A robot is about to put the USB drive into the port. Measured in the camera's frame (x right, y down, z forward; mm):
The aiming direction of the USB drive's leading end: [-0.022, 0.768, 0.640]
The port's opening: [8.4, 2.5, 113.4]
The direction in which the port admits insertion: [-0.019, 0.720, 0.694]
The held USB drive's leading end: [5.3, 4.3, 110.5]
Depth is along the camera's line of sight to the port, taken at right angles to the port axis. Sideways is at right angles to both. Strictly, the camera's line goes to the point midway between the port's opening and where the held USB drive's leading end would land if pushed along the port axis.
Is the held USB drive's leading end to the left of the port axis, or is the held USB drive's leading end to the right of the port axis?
left

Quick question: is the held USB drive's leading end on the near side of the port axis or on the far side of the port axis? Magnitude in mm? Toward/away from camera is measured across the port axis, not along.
near side, 3.7 mm

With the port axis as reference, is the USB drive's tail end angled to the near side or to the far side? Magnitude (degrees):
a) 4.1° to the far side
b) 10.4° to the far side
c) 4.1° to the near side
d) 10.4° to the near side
a

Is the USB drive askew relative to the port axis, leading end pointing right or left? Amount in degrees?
right, 0.3°
